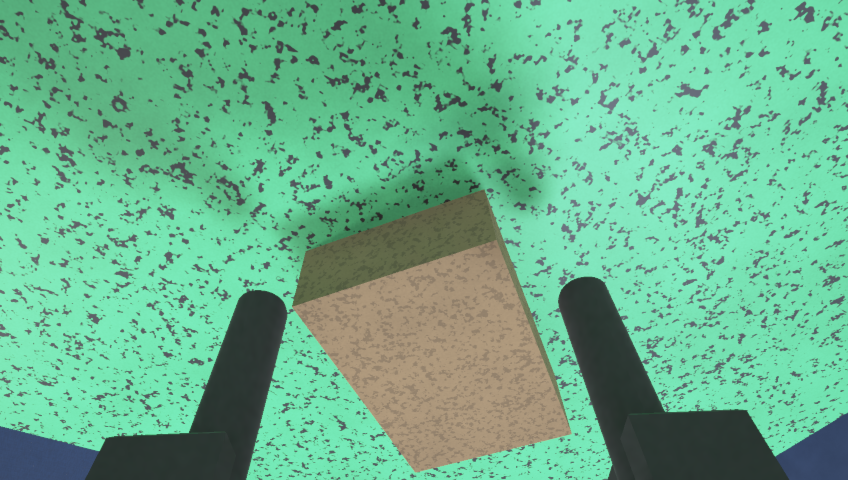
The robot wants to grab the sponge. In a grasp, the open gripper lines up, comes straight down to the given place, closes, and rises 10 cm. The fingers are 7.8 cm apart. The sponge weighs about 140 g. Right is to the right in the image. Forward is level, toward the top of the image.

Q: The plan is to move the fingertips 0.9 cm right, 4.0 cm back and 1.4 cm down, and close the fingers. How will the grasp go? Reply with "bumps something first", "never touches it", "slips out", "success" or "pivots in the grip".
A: success

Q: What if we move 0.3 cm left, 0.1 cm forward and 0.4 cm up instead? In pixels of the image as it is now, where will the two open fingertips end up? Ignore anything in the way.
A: (274, 315) and (550, 303)

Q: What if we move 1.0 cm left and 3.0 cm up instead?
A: (225, 390) and (545, 376)

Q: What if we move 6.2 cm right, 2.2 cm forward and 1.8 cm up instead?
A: (522, 283) and (847, 270)

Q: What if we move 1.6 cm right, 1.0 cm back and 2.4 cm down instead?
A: (351, 278) and (581, 269)

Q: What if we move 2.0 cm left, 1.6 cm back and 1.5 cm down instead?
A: (241, 313) and (479, 303)

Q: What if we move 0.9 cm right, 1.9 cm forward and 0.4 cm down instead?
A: (312, 245) and (595, 233)

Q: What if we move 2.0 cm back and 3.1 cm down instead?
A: (311, 286) and (528, 277)
